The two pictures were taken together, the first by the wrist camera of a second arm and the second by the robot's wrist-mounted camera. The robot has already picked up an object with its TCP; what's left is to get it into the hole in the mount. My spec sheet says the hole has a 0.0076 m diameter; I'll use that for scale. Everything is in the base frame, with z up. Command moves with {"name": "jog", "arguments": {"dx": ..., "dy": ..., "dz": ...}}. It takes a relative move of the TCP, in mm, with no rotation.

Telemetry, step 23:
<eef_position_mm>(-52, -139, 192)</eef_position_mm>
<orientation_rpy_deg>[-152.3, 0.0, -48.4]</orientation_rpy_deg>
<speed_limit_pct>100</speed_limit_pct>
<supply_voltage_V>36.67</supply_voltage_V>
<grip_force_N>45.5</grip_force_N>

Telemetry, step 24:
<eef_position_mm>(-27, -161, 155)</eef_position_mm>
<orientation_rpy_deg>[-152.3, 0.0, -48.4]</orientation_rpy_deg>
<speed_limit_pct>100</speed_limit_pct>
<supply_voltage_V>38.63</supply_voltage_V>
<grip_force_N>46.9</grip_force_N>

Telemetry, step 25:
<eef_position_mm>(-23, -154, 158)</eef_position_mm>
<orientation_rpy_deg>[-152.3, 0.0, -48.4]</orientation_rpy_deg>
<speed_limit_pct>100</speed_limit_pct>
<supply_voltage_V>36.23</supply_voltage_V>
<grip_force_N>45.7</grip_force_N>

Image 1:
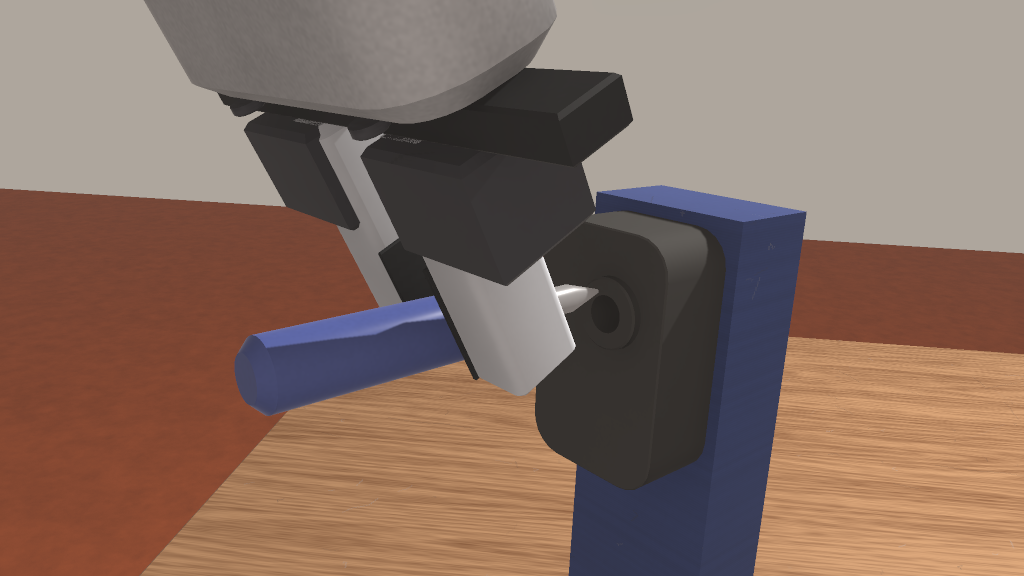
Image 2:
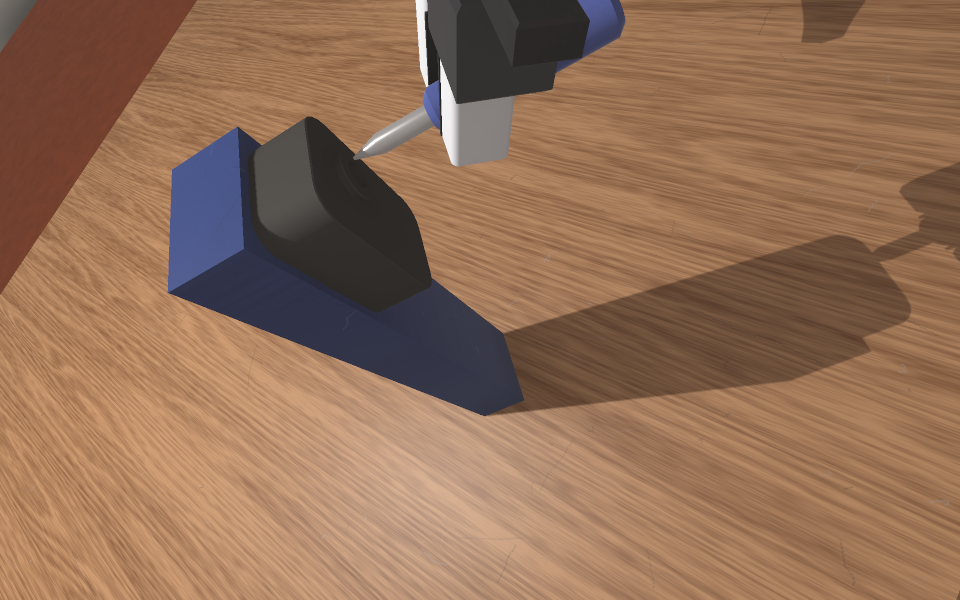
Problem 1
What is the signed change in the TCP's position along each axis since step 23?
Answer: (29, -15, -34)
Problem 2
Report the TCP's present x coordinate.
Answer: -23
